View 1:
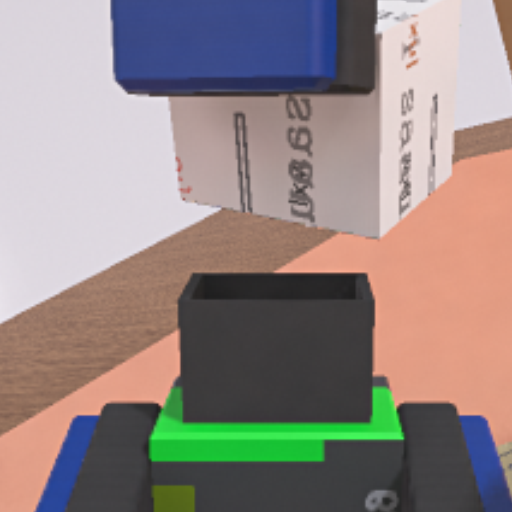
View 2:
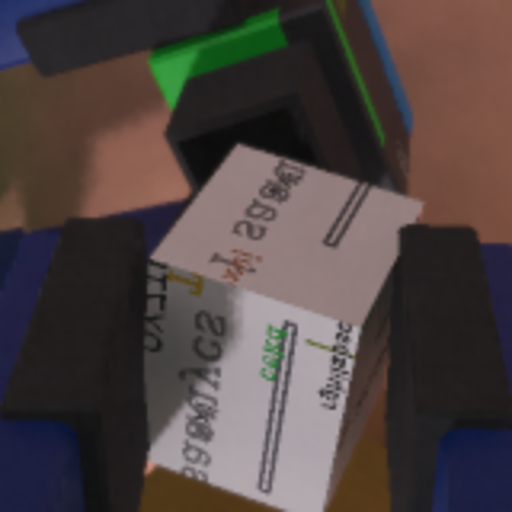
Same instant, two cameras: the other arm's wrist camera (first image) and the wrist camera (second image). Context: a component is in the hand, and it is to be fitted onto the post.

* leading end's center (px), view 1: (317, 189)
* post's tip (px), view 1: (278, 285)
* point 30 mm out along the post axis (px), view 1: (275, 11)
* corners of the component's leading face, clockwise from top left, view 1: (180, 201), (267, 147), (451, 177), (379, 241)
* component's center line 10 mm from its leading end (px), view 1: (315, 105)
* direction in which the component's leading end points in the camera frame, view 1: [0.04, 0.81, 0.59]
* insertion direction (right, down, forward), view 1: [0.00, 0.93, 0.36]
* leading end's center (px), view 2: (313, 271)
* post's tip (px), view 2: (268, 197)
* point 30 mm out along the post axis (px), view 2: (233, 356)
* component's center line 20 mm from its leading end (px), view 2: (244, 390)
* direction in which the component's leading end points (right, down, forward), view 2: [0.32, -0.57, 0.75]
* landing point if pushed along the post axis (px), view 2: (321, 221)
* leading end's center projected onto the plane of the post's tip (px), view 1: (317, 277)
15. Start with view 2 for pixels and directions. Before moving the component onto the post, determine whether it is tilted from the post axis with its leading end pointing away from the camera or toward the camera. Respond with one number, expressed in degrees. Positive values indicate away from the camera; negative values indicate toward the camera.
-6
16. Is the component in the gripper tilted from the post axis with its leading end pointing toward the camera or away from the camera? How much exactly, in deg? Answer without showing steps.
toward, 6 degrees
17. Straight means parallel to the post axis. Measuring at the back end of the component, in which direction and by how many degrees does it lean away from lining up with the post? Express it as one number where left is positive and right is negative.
+14°
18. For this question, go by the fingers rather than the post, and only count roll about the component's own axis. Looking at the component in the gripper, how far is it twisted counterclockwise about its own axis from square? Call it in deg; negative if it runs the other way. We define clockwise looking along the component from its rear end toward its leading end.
-7
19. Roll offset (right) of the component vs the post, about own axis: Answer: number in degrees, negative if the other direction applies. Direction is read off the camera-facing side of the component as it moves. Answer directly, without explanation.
+30
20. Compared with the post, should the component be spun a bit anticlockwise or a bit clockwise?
anticlockwise
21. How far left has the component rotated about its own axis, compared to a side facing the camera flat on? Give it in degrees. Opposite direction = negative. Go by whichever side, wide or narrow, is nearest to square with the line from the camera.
+16
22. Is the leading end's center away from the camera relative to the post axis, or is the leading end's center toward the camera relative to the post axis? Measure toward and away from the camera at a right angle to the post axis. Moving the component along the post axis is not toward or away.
away
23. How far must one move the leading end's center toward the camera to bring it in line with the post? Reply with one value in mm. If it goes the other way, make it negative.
+2
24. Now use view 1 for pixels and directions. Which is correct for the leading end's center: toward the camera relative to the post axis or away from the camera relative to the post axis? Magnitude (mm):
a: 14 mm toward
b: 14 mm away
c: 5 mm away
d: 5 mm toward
c
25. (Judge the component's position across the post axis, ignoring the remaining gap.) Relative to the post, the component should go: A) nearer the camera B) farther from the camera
A
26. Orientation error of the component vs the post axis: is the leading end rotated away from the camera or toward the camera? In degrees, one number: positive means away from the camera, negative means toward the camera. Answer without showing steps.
+15
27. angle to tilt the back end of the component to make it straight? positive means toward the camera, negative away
-15°
